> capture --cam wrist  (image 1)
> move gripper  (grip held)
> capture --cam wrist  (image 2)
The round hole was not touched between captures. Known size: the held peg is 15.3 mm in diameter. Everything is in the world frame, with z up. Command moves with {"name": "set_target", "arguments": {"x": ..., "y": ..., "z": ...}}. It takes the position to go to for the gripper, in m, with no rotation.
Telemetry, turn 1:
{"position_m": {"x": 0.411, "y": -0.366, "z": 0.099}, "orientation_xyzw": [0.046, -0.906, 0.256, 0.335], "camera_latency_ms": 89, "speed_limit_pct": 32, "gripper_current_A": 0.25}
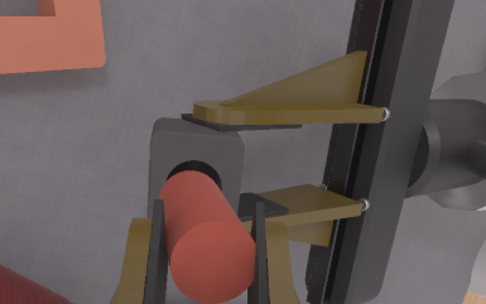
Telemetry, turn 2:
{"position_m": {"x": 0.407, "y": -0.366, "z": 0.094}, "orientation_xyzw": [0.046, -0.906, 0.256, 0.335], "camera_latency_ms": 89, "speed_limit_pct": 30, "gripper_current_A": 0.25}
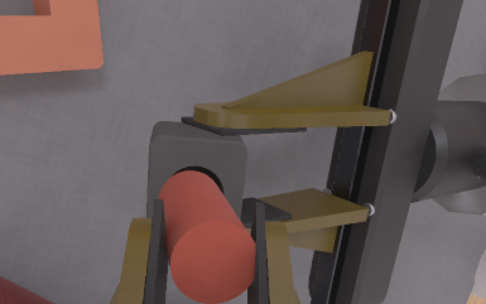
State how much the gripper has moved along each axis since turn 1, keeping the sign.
{"x": -0.004, "y": 0.000, "z": -0.005}
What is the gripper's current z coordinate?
0.094
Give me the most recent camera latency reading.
89 ms
